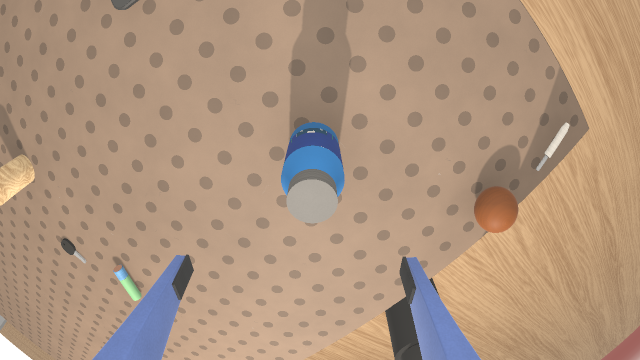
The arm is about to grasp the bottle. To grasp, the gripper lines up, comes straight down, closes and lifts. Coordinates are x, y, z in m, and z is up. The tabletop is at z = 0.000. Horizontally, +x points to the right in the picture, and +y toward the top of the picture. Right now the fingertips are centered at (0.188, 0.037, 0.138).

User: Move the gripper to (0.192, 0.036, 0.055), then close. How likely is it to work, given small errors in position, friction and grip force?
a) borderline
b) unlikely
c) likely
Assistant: c

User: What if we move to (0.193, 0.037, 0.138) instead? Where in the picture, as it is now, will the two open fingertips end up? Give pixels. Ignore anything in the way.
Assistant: (203, 263) and (413, 263)

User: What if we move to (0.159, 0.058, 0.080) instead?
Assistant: (173, 161) and (327, 159)

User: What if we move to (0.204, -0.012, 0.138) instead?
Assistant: (246, 332) and (414, 329)

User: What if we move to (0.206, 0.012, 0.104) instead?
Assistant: (253, 257) and (412, 255)

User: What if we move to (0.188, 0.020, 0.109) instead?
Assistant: (216, 250) and (383, 251)

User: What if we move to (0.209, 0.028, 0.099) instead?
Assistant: (256, 228) and (419, 226)

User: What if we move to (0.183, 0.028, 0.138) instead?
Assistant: (187, 277) and (386, 281)

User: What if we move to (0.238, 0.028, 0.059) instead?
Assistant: (313, 191) and (443, 190)
